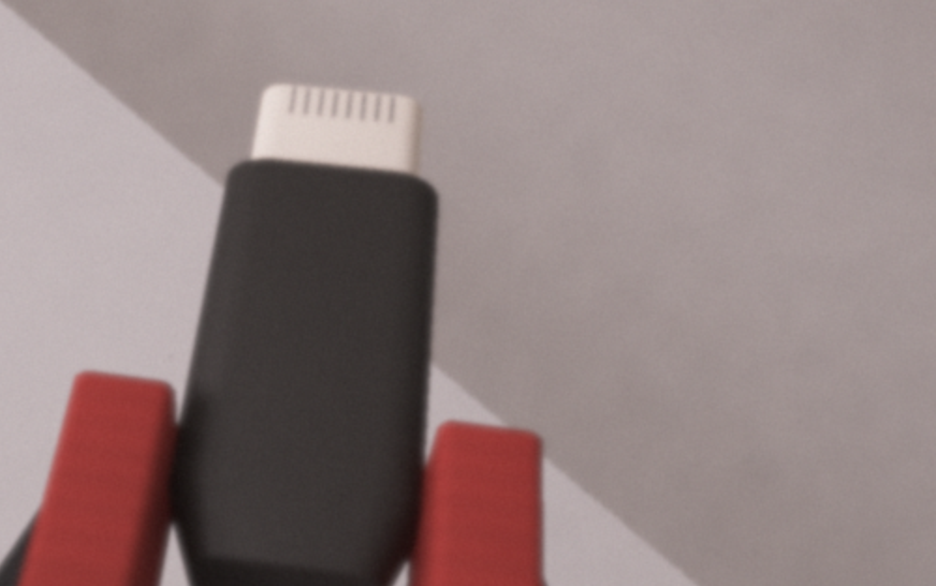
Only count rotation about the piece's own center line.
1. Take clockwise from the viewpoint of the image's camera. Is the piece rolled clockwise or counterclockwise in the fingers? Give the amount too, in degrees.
2° counterclockwise
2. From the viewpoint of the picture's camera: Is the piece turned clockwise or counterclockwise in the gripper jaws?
Counterclockwise
